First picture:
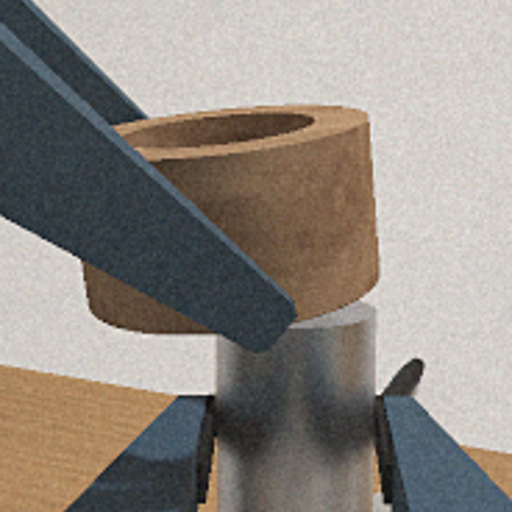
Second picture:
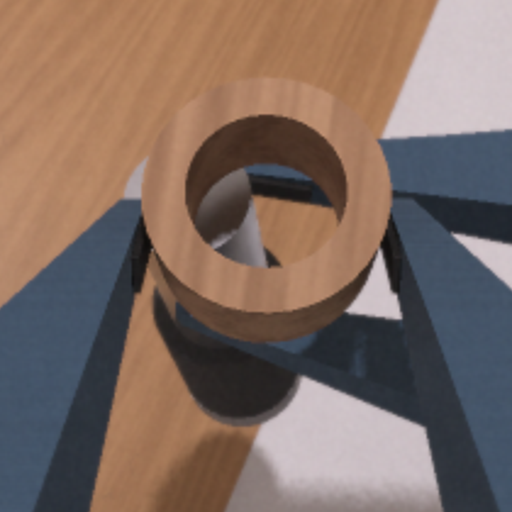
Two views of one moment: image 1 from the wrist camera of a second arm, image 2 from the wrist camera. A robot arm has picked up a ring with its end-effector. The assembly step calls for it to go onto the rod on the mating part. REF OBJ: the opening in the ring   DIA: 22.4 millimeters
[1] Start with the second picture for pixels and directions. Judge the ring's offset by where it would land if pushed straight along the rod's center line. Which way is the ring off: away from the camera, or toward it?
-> toward
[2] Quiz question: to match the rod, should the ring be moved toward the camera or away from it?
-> Away from it
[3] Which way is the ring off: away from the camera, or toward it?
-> toward
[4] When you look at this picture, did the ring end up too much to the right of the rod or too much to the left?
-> right
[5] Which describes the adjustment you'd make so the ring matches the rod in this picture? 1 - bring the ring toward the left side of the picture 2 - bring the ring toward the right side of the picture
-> 1
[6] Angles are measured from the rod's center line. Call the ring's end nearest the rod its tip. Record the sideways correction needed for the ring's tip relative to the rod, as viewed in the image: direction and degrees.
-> Right, 3°
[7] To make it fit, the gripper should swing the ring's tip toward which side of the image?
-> Right
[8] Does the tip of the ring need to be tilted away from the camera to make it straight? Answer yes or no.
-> no
